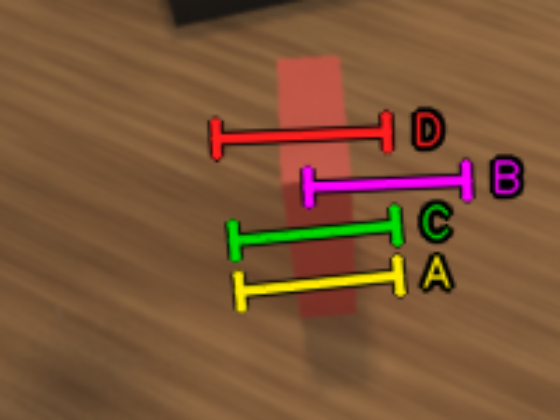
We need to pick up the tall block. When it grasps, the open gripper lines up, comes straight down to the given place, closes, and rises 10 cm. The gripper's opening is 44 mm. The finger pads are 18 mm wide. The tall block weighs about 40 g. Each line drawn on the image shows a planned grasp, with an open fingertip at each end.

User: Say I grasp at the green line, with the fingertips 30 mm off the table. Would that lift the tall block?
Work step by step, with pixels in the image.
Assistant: Open fingertips: (234, 240) and (396, 225)
Way in: clear.
The fingers overlap it by 32 mm from their tips.
Width at the pads: 16 mm
Once gripped, the pads press on it head-on.
Weight: about 40 g
Center of mass: (319, 192), 15 mm horizontally from the middle of where it's gripped
The pads can hold that.
Answer: Yes
